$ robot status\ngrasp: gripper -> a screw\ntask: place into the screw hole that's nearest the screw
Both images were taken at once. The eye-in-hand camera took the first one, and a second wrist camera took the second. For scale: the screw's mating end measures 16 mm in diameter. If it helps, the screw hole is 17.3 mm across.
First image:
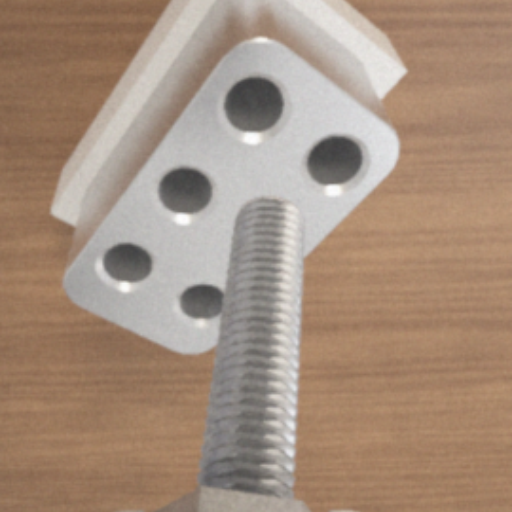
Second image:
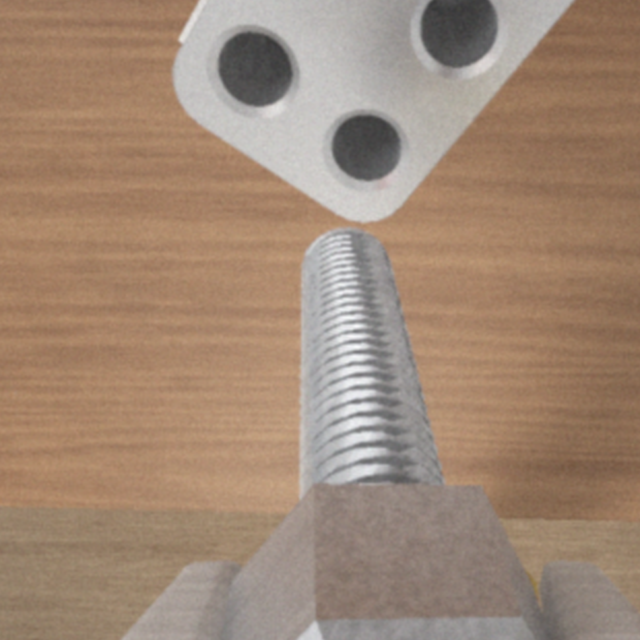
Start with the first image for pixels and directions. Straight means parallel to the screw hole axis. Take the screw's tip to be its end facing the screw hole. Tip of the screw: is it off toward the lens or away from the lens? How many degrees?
Toward the lens, 6°
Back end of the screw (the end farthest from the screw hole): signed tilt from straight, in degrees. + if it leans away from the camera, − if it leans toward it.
6°
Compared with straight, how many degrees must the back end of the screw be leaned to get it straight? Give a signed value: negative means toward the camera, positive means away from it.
-6°
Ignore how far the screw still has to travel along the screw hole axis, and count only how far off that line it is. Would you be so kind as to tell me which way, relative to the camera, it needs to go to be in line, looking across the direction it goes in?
Toward the camera
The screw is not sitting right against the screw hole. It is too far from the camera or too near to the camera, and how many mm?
Too far from the camera, by 1.1 mm.
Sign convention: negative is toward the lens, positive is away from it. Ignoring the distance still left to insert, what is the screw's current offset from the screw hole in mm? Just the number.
1.1
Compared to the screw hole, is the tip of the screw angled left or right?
Right.
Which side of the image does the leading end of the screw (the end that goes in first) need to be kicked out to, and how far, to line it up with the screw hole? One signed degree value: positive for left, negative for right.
9°
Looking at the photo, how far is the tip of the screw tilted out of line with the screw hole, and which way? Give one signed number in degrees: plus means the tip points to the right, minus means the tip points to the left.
9°
